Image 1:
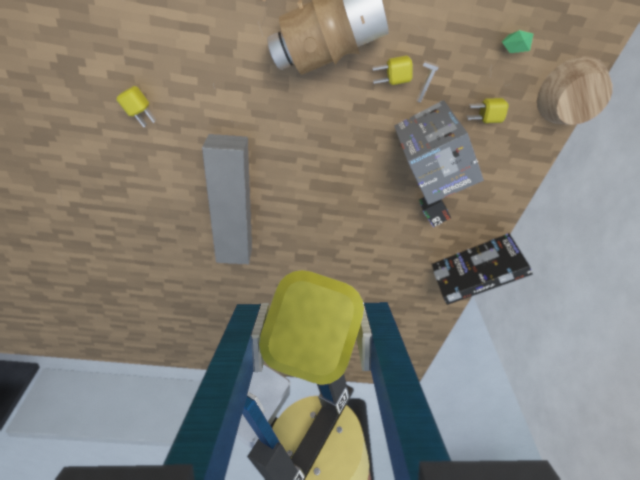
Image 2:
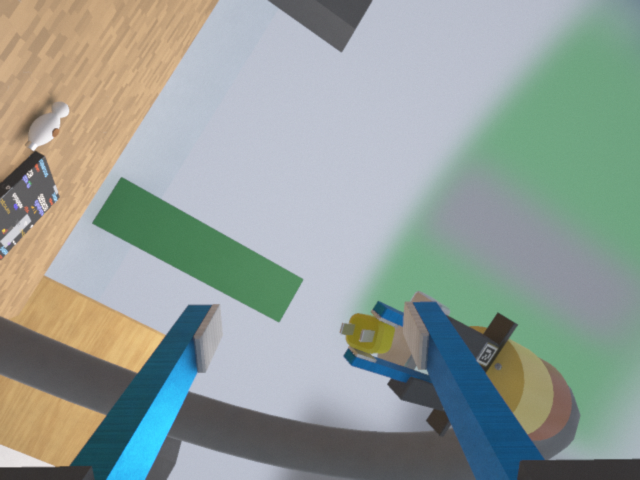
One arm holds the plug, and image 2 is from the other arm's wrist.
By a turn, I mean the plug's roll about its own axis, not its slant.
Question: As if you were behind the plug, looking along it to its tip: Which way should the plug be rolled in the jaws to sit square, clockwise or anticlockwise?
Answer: anticlockwise
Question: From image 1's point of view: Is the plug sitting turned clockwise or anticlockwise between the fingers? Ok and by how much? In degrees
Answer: 19 degrees clockwise
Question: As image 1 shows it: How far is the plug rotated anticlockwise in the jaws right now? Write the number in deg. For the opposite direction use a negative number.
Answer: -19
